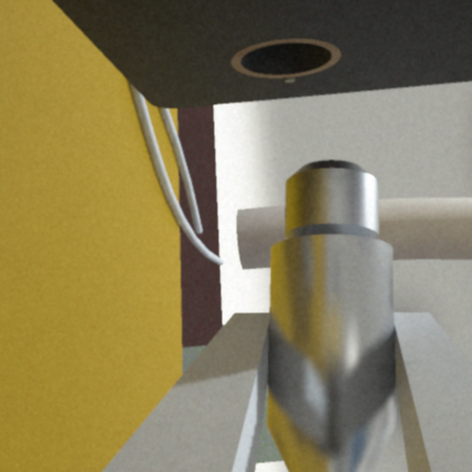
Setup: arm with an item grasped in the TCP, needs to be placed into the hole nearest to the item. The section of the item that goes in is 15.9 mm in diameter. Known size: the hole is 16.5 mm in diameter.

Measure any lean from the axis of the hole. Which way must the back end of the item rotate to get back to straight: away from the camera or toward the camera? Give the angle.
Away from the camera, 11°

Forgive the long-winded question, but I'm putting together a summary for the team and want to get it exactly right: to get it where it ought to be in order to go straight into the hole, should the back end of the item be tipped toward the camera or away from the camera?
Away

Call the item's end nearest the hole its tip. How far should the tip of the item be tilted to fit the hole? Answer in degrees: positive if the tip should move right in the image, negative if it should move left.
-6°

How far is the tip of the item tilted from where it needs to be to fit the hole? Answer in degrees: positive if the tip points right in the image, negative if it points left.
+6°

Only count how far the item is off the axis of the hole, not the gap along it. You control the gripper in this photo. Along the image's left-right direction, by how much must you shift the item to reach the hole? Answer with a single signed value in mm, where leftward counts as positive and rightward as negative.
+6.1 mm

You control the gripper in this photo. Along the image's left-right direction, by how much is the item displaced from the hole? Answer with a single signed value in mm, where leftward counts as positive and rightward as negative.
-6.1 mm

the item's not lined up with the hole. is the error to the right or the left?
to the right

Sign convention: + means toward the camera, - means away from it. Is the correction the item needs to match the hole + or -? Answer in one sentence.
The correction is -.
